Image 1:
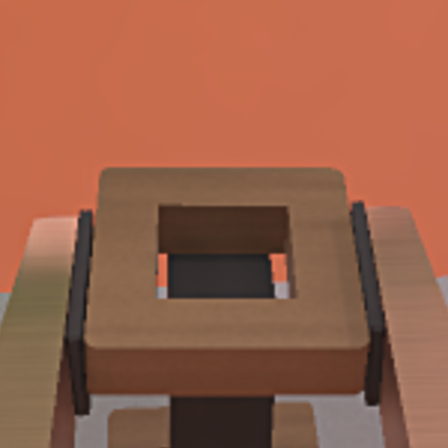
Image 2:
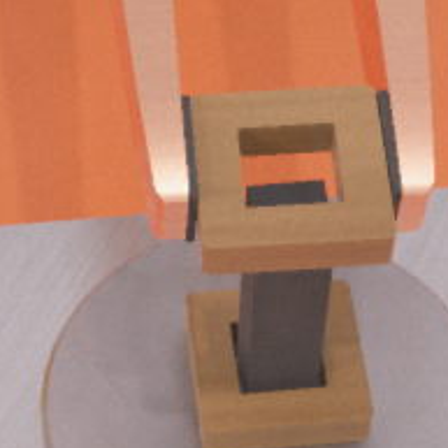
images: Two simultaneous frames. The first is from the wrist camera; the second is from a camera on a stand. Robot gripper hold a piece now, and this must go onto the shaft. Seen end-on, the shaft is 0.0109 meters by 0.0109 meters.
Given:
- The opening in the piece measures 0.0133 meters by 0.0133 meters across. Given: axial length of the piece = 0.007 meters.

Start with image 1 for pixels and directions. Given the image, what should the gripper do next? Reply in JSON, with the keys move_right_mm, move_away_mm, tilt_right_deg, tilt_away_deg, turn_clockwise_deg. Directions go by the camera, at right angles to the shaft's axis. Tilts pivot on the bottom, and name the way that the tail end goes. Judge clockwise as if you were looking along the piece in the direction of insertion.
{"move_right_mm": -0.2, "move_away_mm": 2.8, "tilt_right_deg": -1, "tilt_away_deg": -3, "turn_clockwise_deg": -2}

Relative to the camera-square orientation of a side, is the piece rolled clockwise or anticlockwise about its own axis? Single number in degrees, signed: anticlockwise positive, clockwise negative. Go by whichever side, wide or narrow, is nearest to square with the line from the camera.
+3
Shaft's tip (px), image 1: [221, 284]
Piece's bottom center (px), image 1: [223, 298]
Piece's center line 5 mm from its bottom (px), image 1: [224, 261]
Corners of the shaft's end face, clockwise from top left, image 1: [166, 248], [269, 244], [278, 322], [169, 326]
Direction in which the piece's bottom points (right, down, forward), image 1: [-0.03, 0.84, 0.54]
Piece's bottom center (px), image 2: [288, 193]
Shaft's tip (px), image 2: [290, 213]
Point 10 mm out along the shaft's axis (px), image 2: [294, 167]
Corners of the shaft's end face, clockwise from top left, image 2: [246, 185], [324, 178], [336, 241], [256, 248]
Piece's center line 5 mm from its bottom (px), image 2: [289, 171]
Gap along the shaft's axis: 1 mm
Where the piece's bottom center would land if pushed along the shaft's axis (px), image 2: [287, 197]
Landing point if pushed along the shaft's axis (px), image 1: [222, 304]

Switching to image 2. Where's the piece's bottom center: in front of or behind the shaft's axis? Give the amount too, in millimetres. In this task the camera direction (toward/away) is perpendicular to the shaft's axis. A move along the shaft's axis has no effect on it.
Behind, 3 mm

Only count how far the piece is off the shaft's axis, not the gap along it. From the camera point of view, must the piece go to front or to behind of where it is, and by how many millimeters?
To front, 3 mm
